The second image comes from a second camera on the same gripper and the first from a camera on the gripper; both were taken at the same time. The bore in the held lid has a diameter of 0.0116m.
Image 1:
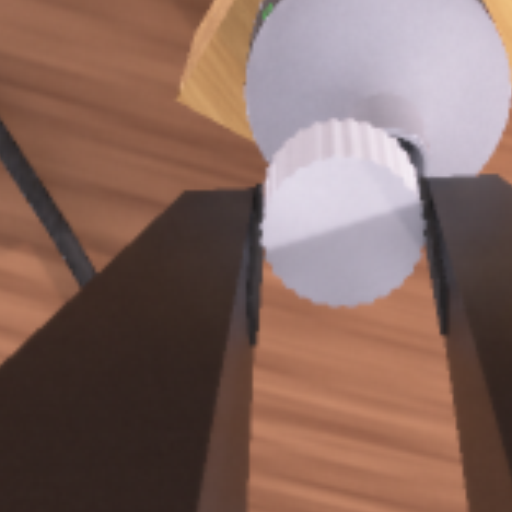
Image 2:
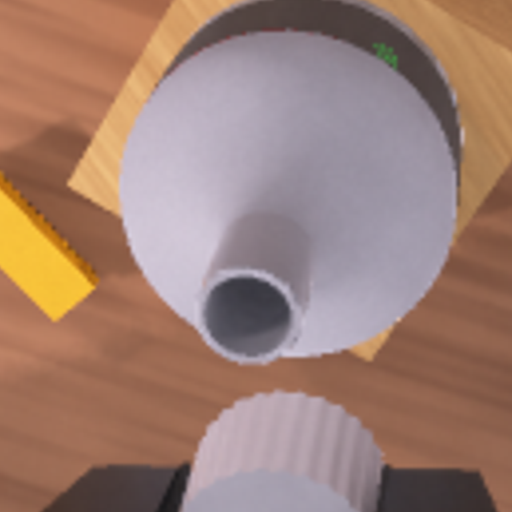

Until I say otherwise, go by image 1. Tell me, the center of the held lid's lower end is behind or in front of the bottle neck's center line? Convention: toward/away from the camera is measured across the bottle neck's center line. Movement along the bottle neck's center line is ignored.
In front
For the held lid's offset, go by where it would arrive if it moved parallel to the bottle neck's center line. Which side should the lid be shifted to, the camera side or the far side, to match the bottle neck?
The far side, 6.1 mm.
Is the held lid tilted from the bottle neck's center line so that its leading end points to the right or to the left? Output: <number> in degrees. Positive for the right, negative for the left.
0
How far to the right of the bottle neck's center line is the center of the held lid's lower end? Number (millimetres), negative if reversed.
-6.1
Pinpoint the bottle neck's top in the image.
(390, 169)
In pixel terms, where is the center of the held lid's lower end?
(340, 191)
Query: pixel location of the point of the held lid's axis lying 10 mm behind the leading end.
(343, 225)
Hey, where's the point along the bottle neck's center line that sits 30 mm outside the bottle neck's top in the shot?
(406, 276)
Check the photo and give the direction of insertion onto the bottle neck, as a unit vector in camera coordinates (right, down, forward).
[0.03, -0.31, 0.95]
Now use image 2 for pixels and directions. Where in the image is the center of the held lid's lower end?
(291, 471)
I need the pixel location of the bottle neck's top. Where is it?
(247, 316)
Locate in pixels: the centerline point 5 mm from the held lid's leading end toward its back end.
(284, 503)
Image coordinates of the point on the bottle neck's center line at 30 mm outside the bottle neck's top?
(194, 480)
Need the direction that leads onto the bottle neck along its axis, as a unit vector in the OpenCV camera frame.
[0.01, -0.38, 0.93]
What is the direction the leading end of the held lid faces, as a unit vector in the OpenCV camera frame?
[0.01, -0.41, 0.91]
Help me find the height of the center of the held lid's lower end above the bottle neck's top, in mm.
19.5
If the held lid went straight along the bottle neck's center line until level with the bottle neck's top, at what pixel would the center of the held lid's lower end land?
(315, 367)
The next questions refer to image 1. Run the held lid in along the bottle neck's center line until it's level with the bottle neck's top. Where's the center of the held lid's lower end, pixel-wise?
(337, 130)
